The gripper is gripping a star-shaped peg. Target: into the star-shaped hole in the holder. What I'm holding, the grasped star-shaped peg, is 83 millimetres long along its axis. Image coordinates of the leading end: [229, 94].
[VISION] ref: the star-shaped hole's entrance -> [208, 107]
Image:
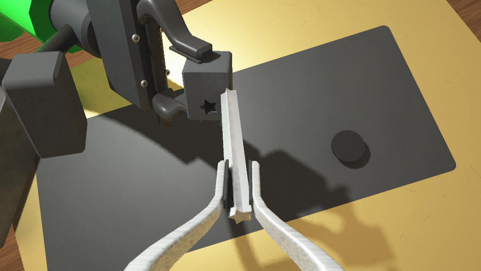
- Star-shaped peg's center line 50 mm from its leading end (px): [234, 154]
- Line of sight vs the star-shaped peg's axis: 32°
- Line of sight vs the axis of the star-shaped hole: 35°
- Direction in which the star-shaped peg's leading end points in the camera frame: [-0.08, -0.64, 0.77]
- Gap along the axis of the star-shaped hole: 2.4 mm
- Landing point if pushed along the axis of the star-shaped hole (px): [229, 91]

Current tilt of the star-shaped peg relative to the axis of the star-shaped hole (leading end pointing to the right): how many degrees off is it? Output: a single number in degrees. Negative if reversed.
-5

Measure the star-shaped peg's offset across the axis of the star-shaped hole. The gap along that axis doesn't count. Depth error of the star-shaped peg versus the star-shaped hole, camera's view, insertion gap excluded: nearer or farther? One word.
nearer

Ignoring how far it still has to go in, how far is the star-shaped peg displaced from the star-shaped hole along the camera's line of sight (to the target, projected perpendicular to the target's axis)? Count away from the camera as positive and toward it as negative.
-12.8 mm

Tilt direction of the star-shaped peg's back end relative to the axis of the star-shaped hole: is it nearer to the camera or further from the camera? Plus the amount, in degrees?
Nearer, 1°
